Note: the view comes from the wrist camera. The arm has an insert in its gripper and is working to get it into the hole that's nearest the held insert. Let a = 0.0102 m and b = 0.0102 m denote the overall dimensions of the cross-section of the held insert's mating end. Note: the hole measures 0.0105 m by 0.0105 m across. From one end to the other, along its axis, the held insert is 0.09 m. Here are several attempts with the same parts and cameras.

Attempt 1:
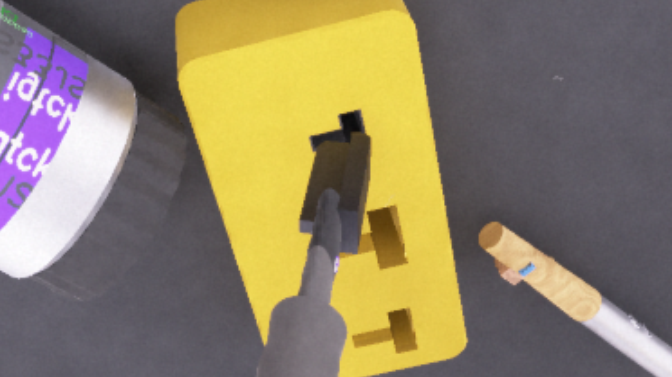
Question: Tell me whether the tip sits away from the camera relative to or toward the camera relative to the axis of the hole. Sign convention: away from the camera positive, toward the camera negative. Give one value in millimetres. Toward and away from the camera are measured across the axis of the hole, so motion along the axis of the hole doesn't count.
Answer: -4
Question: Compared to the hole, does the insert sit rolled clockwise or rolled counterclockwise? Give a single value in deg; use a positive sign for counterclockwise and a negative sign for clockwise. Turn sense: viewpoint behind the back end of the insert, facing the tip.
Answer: -10
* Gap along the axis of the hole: 9 mm

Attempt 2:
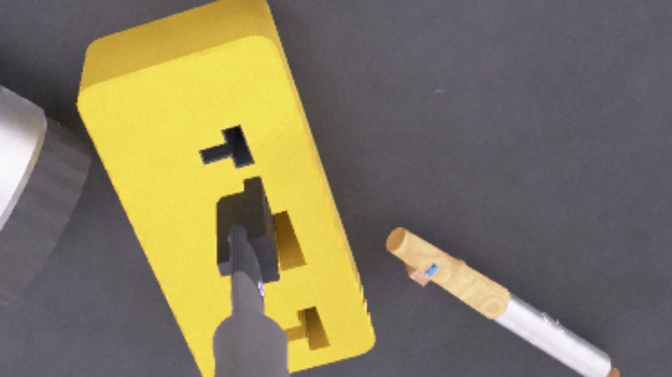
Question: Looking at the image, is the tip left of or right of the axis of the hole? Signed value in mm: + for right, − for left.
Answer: 3
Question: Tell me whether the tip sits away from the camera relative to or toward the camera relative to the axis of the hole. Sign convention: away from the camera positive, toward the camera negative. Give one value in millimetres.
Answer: -5
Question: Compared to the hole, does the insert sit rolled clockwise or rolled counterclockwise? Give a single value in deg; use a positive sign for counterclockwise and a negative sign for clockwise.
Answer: -2
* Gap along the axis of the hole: 25 mm

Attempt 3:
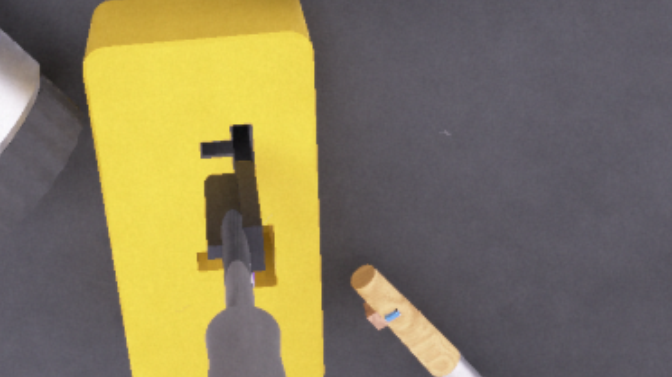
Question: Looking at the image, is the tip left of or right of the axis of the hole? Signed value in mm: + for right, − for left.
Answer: 0
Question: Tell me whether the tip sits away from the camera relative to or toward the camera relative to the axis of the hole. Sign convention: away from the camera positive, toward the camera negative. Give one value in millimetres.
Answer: 0
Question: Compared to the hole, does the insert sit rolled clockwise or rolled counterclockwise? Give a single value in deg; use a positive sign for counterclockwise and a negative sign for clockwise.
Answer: 0
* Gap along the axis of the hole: 11 mm

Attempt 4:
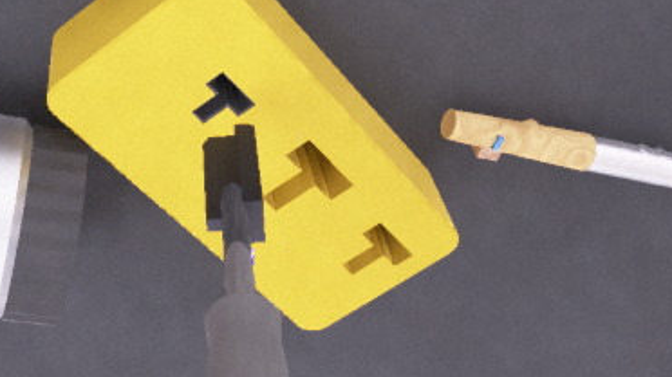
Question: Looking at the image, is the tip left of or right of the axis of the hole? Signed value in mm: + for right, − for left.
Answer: 1
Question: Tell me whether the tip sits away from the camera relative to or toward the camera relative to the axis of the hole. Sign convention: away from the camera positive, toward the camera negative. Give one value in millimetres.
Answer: -2
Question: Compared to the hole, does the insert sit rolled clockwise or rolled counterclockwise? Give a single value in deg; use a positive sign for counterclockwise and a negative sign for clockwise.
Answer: -34
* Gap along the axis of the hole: 16 mm

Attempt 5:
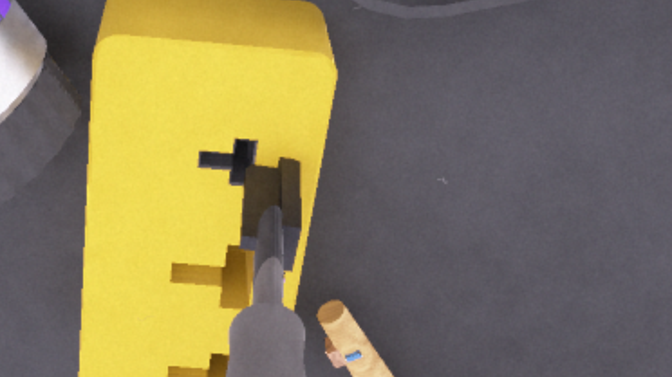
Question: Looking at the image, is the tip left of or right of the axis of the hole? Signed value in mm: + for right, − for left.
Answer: 9
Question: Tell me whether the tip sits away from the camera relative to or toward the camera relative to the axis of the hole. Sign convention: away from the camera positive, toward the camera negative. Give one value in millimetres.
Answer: 2
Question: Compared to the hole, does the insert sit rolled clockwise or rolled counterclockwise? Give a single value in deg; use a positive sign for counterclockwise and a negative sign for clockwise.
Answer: -2
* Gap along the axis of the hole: 1 mm

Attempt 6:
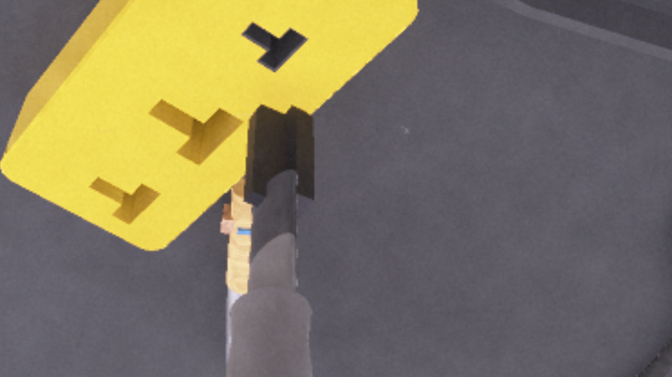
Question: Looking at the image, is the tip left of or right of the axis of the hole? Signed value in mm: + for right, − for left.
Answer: 3
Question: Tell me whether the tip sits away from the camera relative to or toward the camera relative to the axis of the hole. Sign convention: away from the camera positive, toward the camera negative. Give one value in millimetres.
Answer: 4
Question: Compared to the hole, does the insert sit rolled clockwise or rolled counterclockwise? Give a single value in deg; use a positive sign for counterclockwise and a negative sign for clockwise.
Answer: 8
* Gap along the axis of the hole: 17 mm

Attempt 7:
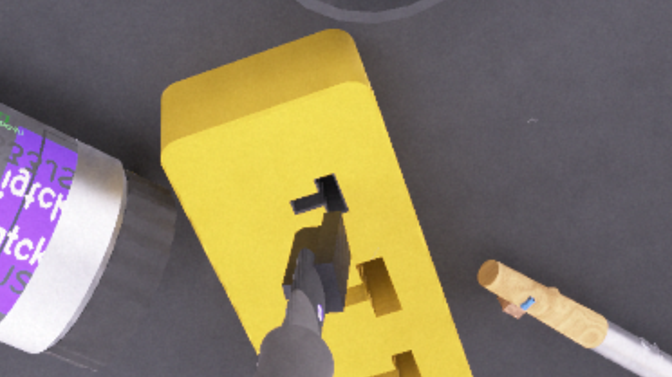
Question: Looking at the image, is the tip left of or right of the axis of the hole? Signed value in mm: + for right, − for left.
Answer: 0
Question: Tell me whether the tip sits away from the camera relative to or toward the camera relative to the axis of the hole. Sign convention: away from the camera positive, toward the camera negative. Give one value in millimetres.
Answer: -2
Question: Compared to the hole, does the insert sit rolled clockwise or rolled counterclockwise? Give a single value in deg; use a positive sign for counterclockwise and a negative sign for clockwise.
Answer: -6
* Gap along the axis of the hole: 12 mm
